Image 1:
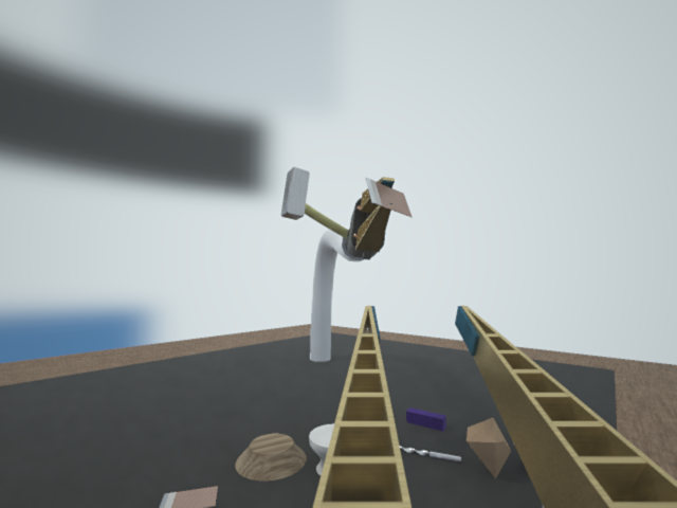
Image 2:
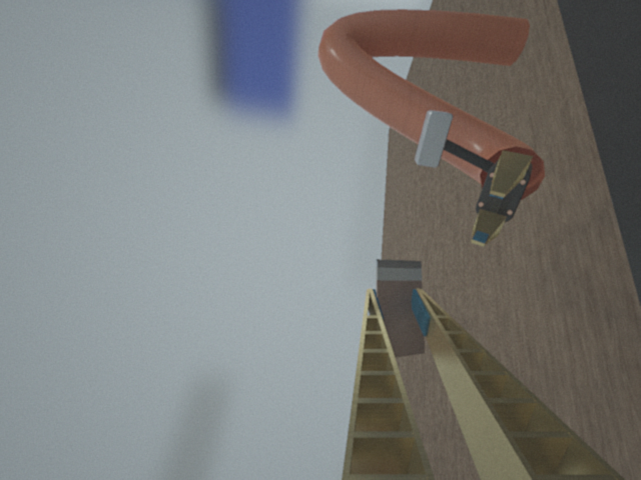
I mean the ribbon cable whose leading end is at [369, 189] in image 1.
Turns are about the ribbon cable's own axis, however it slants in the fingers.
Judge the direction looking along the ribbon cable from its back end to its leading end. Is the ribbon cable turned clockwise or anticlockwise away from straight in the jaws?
Clockwise
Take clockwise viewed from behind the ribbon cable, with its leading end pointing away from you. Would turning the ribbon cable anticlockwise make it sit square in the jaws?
Yes
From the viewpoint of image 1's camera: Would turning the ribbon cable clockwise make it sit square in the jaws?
Yes
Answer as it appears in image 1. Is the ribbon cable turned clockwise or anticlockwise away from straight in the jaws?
Anticlockwise
